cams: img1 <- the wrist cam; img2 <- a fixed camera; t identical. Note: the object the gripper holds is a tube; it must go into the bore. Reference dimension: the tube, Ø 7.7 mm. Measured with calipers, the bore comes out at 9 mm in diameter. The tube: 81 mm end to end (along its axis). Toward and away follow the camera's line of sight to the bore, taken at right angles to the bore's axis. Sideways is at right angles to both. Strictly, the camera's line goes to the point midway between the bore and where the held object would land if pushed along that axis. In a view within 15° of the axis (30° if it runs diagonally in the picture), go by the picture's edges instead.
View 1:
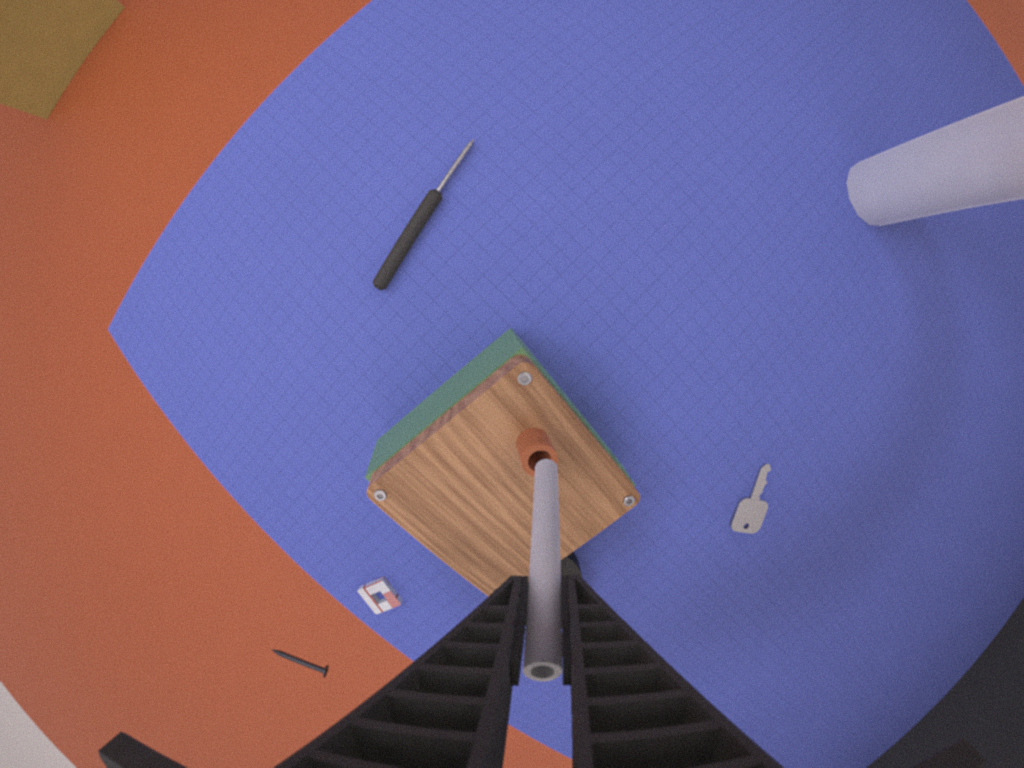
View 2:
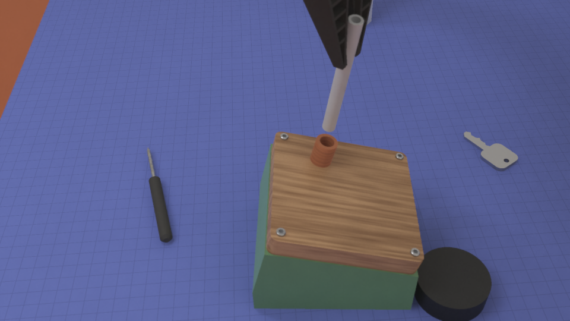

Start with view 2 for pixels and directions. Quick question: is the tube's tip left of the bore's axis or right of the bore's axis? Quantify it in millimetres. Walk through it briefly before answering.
Leading end at (328, 126), bore at (327, 141)
Gap along the axis ≈ 10.0 mm
Pushed straight in, it lands at (324, 139)
Its miss has a component of 3.4 px left
Scale that way ≈ 1.69 px/mm
Offset = 3.4 / 1.69 = 2.0 mm
Answer: left, 2.0 mm

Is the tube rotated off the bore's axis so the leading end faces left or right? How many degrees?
right, 3°

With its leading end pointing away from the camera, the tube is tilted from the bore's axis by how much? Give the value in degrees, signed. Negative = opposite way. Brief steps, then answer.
Leading end at (328, 126)
50 mm back along its center line: (344, 66)
If it were straight, that would be at (353, 57)
The difference has a component of 10.0 px closer to the camera
At about 1.07 px/mm, that's 10.0 / 1.07 = 9.3 mm
Its tail end leans asin(9.3 / 50) = 11° that way, so its leading end points farther from the camera
Answer: 11

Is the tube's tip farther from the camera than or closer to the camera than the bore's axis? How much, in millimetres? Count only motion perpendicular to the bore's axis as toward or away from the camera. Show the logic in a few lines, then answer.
View 2: leading end at (328, 126), bore at (327, 141)
View 1: leading end at (546, 468), bore at (539, 461)
Let g be the gap along the axis, d the offset away from view 2's camera, and s the offset to the right in view 2
s ≈ -2.0 mm
In view 2 it looks 8.4 mm out along the axis: 0.76 g + 0.65 d = 8.4
In view 1 it looks 1.1 mm across the axis (right is positive): 1.0 d + 0.08 s = 1.1
Solving: g = 10.0 mm, d = 1.3 mm
Answer: farther, 1.3 mm

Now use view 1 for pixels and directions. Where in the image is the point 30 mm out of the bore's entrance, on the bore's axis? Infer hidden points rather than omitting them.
(557, 506)

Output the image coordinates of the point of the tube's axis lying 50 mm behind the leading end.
(545, 569)

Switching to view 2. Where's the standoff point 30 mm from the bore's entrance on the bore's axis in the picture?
(340, 103)

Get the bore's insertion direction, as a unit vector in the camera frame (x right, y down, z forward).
[-0.21, 0.69, 0.69]

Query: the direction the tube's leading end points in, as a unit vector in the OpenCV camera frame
[-0.10, 0.58, 0.81]

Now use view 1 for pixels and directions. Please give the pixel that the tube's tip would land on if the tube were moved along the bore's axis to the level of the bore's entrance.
(540, 455)
